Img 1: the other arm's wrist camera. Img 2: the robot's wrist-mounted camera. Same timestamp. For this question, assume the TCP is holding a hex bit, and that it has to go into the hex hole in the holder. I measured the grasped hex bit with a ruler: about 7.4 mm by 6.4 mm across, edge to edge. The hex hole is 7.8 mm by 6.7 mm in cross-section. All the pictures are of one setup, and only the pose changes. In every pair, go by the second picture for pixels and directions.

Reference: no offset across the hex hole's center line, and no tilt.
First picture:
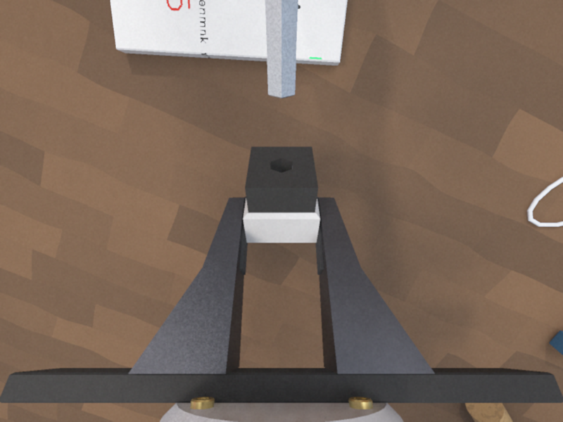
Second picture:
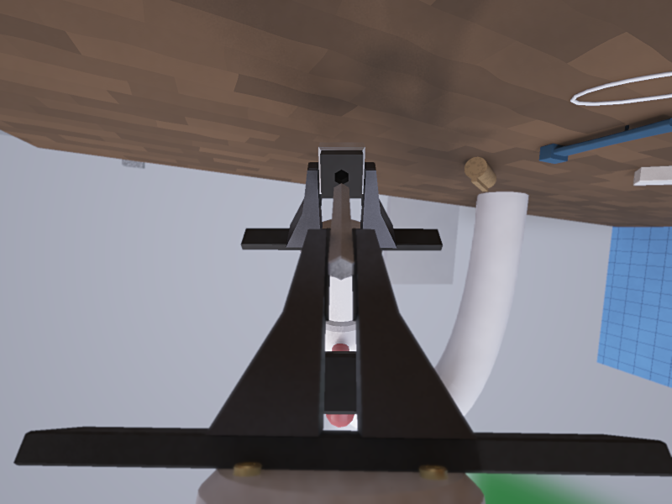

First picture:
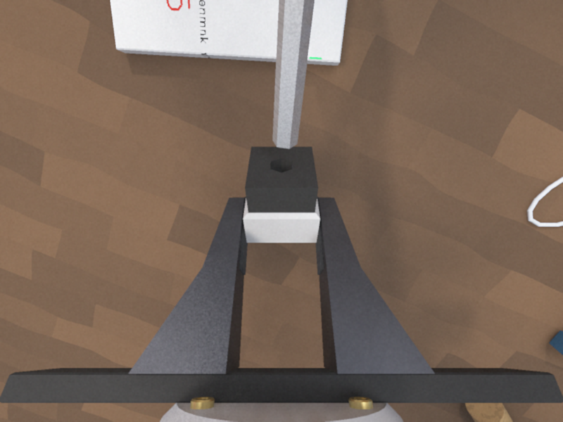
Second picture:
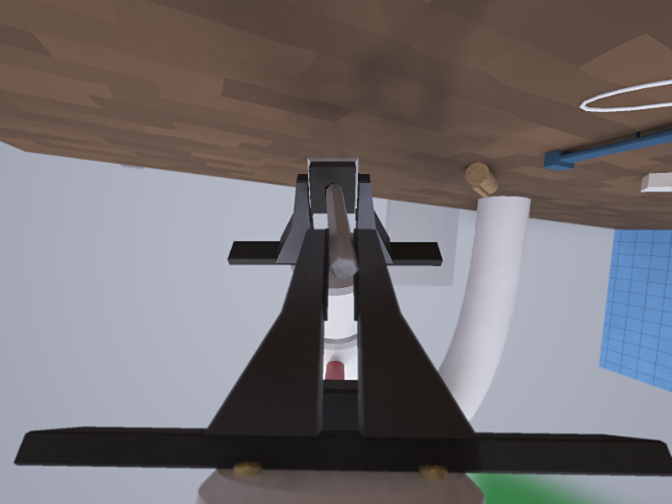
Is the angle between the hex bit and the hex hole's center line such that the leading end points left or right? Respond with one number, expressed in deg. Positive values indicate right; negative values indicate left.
-4

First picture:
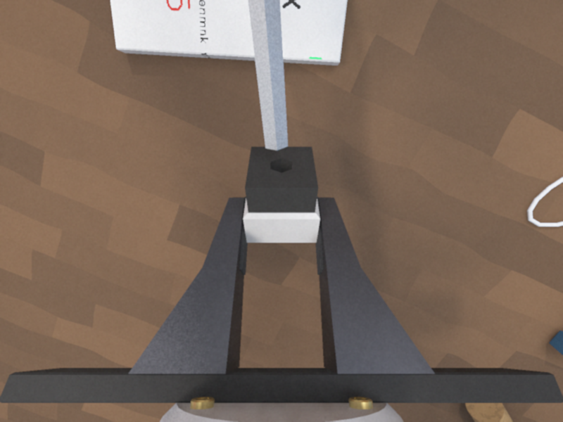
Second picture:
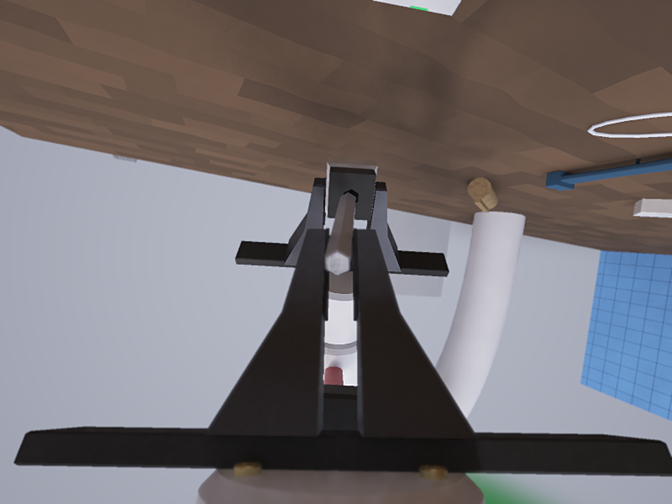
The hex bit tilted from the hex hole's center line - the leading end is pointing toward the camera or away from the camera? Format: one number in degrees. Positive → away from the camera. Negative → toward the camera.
4
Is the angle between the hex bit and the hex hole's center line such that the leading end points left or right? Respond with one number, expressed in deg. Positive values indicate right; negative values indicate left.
3

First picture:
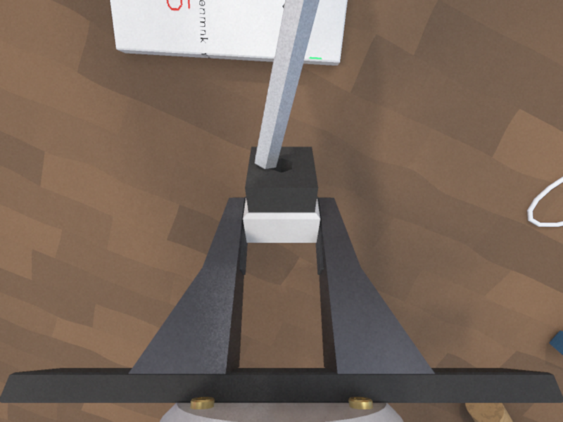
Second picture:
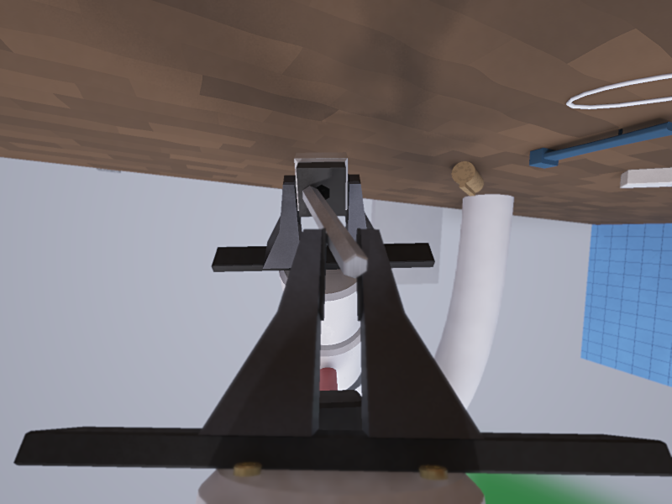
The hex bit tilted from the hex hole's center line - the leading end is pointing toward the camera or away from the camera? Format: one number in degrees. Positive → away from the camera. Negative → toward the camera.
2
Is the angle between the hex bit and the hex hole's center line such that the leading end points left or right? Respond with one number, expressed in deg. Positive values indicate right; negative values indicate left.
-13
